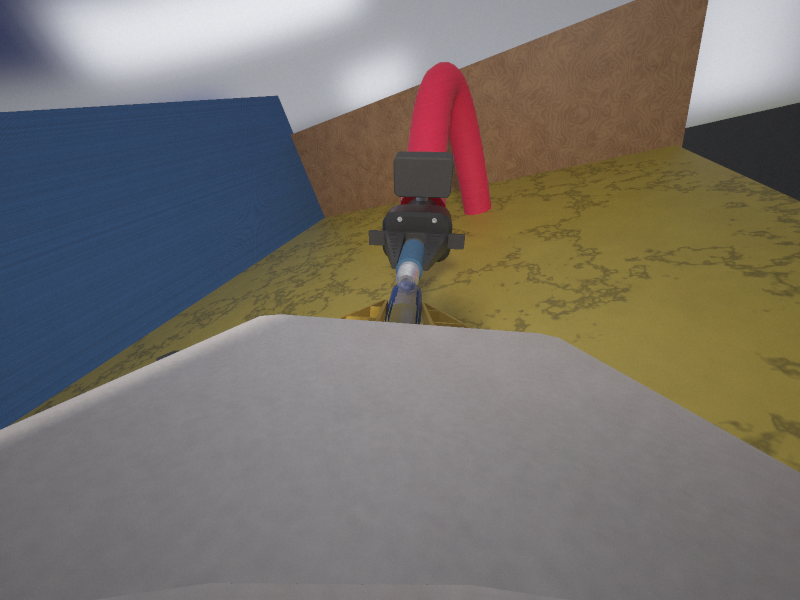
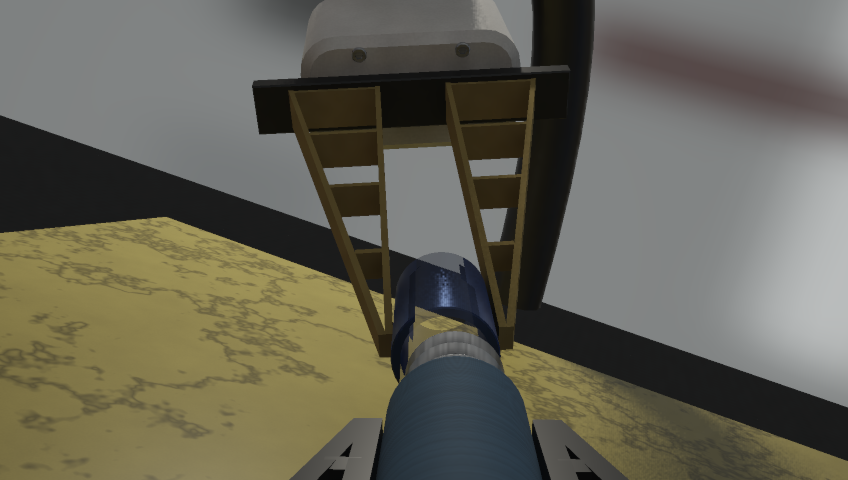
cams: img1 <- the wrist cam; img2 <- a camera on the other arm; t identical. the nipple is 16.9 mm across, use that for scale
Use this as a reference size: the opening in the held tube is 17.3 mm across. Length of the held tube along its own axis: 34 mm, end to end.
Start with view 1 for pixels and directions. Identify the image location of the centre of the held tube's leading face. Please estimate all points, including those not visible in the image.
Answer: [406, 295]
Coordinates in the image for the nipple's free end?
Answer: [406, 283]
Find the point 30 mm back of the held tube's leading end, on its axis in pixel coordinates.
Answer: [403, 315]
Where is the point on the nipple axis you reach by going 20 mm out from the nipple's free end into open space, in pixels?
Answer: [403, 296]
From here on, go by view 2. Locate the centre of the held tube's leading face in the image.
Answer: [445, 358]
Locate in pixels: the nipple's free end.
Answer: [454, 367]
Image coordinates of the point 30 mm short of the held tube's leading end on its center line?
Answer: [441, 302]
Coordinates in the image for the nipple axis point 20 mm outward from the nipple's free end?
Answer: [452, 330]
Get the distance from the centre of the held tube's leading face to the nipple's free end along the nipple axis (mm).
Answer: 12.0 mm
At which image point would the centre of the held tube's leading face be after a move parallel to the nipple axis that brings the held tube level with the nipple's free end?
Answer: [445, 383]
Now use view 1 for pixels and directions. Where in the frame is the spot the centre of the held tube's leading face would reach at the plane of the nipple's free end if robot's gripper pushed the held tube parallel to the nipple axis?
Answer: [408, 287]
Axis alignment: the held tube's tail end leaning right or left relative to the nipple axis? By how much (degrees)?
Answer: right, 0.9 deg
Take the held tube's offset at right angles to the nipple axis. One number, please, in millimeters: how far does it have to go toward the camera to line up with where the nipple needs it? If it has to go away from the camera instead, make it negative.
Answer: +2.7 mm
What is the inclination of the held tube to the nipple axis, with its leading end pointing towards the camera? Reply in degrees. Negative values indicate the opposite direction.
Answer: -4.1
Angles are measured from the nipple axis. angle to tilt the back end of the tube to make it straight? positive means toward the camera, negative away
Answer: -4.1°
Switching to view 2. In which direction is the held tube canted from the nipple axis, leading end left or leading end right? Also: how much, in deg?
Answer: right, 1.5 deg
